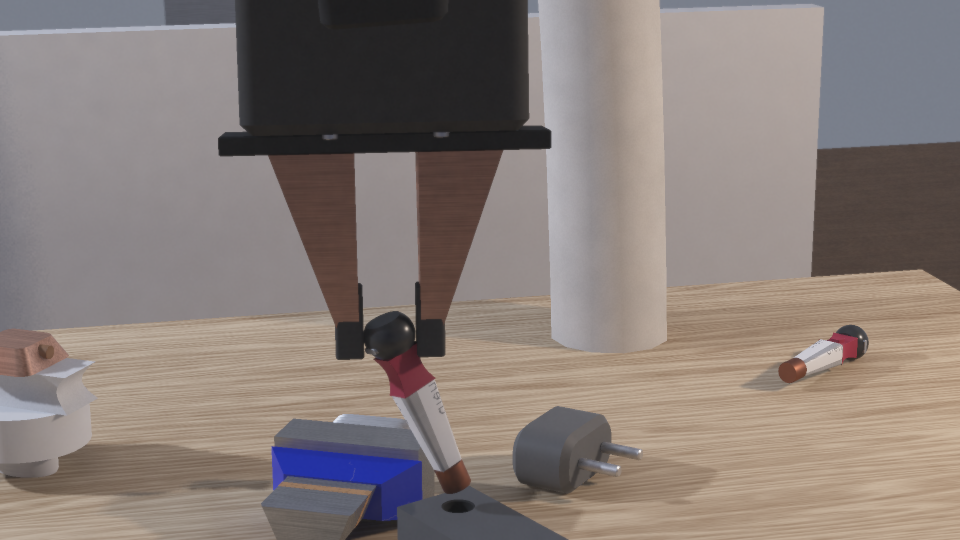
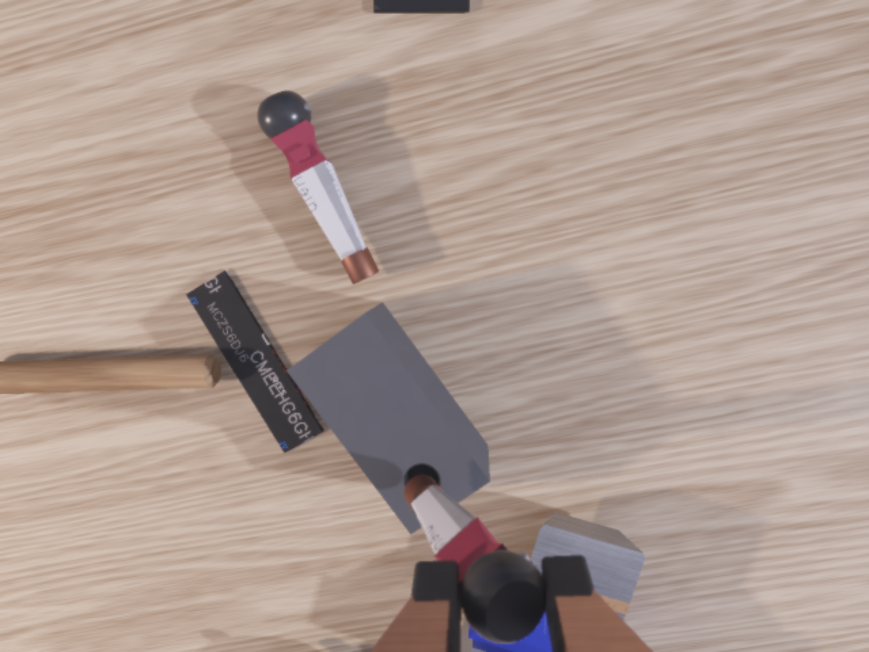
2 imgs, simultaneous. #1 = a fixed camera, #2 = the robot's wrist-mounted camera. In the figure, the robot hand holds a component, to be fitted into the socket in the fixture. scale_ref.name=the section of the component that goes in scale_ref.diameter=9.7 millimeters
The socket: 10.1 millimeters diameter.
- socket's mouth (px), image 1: (458, 506)
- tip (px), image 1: (457, 486)
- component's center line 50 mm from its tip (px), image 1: (397, 353)
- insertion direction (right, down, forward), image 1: [0.01, 0.96, 0.27]
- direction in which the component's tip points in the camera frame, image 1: [0.38, 0.88, 0.28]
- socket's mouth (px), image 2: (422, 481)
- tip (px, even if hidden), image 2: (420, 490)
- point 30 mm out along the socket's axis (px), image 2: (411, 529)
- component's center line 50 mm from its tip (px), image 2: (489, 578)
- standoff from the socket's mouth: 0.0070 m
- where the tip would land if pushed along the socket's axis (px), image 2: (422, 481)
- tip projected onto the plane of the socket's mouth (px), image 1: (457, 506)
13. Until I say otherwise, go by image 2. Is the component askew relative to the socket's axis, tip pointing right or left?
left
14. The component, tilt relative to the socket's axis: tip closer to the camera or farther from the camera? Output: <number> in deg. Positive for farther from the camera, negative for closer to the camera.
7
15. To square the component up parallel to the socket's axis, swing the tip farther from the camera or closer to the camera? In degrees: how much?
closer, 7 degrees
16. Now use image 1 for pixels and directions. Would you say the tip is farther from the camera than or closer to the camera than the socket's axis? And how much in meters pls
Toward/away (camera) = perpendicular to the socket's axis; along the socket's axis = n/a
0.0000 m
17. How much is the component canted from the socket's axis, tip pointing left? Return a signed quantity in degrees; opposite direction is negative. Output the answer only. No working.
-22
